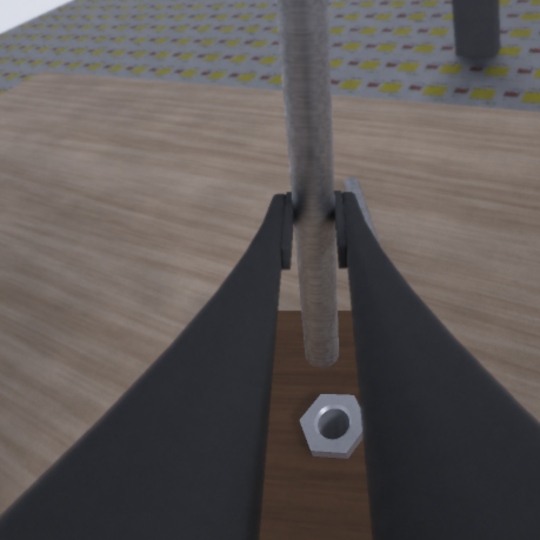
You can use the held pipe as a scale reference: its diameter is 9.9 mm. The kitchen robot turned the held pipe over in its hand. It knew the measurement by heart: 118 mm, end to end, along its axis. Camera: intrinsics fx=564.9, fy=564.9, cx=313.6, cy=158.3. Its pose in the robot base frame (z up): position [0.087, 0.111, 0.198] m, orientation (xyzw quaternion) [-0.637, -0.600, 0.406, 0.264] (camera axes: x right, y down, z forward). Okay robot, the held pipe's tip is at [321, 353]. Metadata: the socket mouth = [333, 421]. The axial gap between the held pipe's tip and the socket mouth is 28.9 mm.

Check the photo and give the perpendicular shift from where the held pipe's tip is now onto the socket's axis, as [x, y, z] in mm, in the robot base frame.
[3.4, -2.0, 0.0]
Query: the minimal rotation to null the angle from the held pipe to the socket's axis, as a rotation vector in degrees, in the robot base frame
[9, -1, 0]
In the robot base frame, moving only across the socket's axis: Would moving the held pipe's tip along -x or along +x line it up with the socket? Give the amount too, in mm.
+x, 3.4 mm
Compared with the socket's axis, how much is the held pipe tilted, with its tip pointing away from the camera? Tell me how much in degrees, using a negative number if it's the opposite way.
4.1
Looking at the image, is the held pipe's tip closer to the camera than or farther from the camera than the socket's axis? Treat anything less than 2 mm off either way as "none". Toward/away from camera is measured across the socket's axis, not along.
farther
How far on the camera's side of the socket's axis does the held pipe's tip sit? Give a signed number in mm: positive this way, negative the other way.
-2.7
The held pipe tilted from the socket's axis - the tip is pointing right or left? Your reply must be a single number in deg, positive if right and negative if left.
-8.3
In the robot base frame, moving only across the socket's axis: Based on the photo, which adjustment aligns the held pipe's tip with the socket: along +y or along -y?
-y
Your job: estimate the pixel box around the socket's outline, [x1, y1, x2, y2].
[317, 407, 349, 437]
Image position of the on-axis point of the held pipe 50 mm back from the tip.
[314, 222]
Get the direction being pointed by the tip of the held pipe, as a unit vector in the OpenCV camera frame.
[0.04, 0.82, 0.57]
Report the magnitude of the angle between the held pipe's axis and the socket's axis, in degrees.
9.3 deg
